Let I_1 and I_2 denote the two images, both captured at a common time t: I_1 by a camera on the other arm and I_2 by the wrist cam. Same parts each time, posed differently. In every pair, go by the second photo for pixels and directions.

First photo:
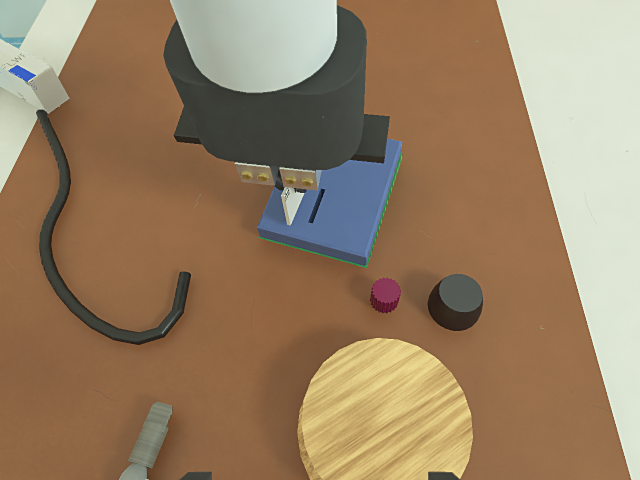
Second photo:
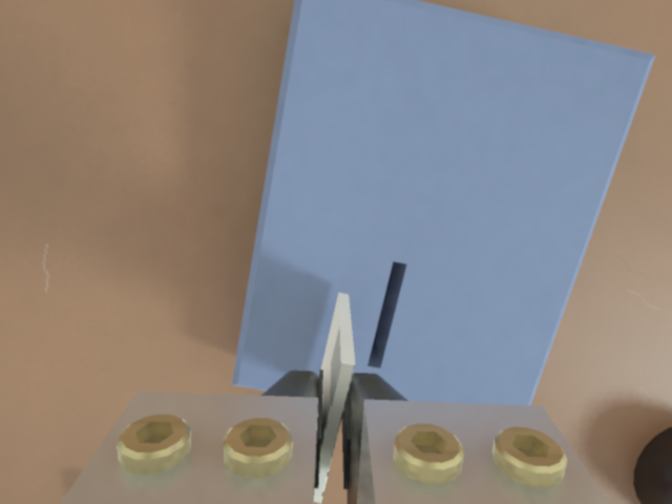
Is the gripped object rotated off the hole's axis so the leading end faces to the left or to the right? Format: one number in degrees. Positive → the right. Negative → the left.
-0.3

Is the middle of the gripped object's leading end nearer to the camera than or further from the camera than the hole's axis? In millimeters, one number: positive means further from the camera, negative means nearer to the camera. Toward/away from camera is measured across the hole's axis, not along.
3.7

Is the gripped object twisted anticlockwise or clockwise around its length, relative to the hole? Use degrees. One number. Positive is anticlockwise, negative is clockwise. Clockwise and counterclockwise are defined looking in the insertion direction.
-0.7
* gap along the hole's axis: 3.4 mm

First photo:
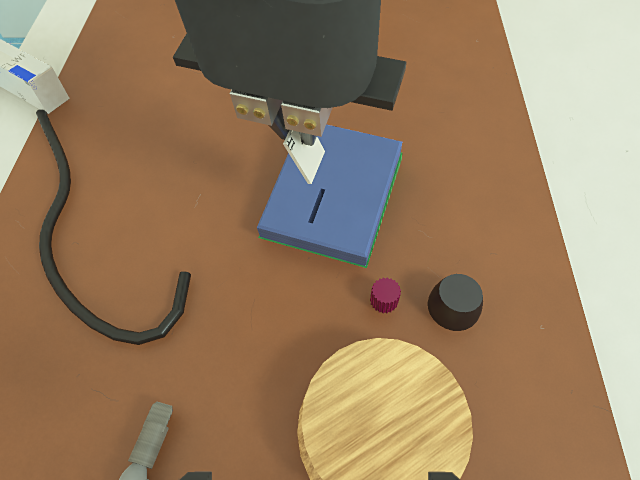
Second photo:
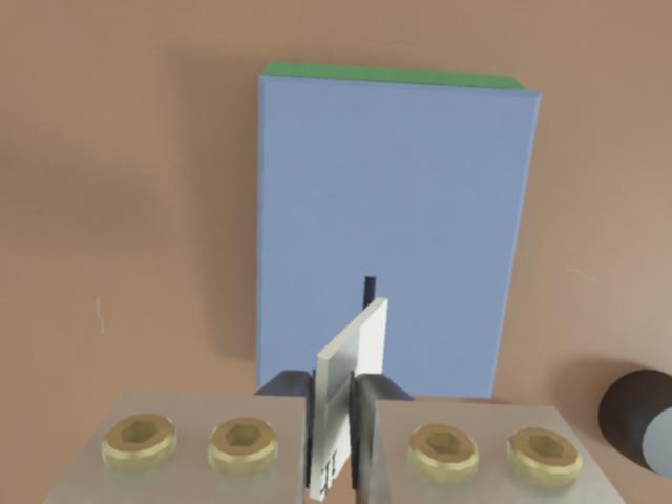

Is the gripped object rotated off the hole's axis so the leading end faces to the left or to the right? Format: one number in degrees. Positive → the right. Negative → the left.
20.1

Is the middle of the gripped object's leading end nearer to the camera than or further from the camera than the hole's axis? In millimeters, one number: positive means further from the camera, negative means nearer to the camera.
-6.6

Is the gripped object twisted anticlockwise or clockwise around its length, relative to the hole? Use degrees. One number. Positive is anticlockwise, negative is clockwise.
0.6
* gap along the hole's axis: 31.5 mm
